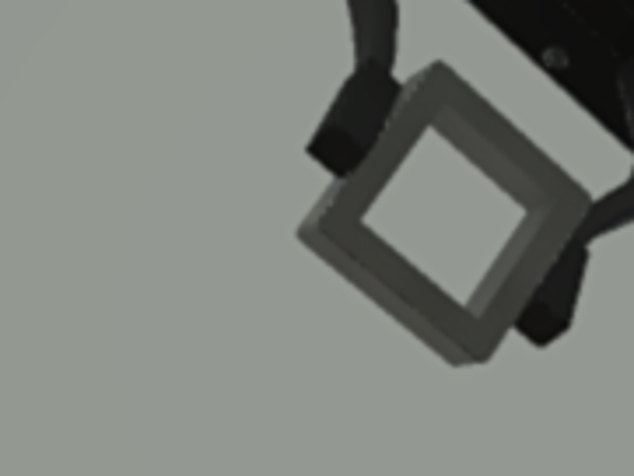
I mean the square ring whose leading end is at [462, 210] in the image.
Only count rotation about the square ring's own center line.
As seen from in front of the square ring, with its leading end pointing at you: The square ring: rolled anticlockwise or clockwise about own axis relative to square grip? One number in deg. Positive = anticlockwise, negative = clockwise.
0
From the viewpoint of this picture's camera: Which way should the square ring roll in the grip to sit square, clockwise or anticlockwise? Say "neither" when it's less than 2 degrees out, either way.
neither
